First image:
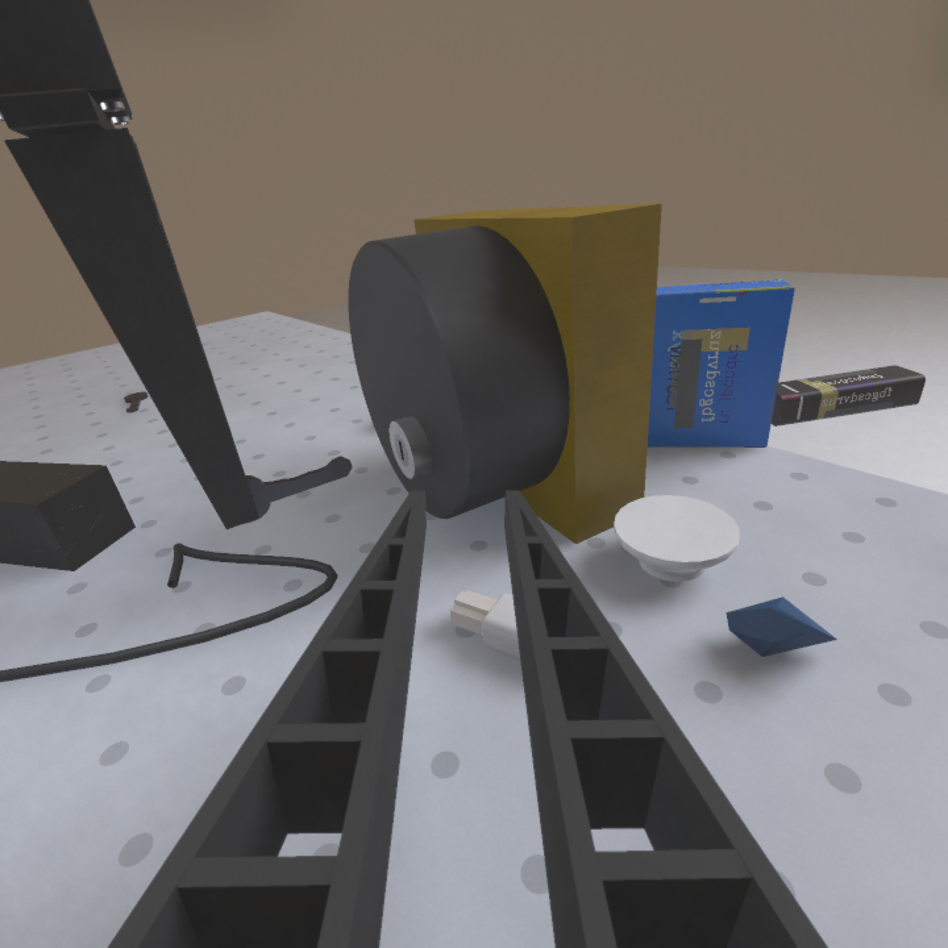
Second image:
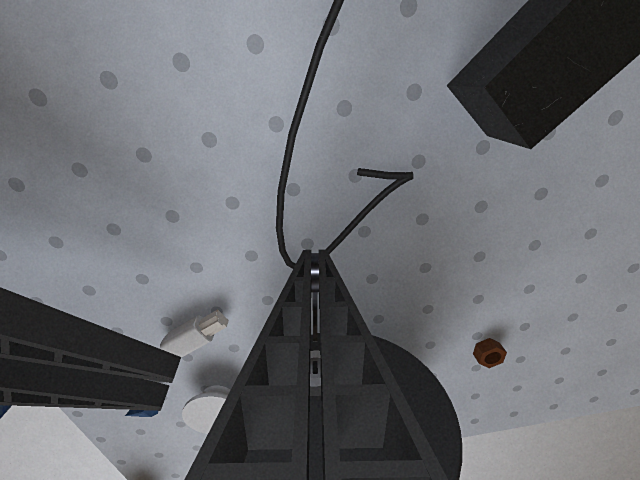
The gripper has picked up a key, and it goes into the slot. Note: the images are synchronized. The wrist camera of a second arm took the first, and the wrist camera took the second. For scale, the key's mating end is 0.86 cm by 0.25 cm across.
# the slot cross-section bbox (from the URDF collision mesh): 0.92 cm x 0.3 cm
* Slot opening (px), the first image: (401, 450)
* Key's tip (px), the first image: (351, 463)
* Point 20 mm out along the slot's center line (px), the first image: (356, 464)
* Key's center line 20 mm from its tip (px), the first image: (302, 479)
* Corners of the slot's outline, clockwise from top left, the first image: (398, 439), (401, 441), (404, 461), (401, 458)
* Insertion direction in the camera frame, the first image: [0.86, -0.31, 0.40]
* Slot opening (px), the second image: (315, 367)
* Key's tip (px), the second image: (315, 340)
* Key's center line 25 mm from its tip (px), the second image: (315, 302)
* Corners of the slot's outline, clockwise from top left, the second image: (312, 361), (317, 360), (318, 373), (312, 374)
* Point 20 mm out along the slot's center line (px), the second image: (313, 342)
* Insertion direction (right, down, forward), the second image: [0.04, 0.89, 0.46]
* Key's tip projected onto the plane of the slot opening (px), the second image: (317, 368)
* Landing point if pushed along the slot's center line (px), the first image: (400, 447)
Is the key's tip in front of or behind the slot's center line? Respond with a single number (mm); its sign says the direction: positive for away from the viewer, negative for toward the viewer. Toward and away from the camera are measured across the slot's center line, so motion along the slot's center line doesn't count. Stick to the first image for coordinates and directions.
+1
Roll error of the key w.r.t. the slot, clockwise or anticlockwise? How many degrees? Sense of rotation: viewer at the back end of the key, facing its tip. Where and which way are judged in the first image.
2 degrees clockwise
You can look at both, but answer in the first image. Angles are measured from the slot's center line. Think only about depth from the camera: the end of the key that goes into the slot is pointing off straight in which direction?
Toward the camera
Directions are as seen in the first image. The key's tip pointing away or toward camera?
toward
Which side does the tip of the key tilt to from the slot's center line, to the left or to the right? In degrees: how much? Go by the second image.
3 degrees left
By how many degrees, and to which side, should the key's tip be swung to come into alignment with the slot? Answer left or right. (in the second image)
3 degrees, right
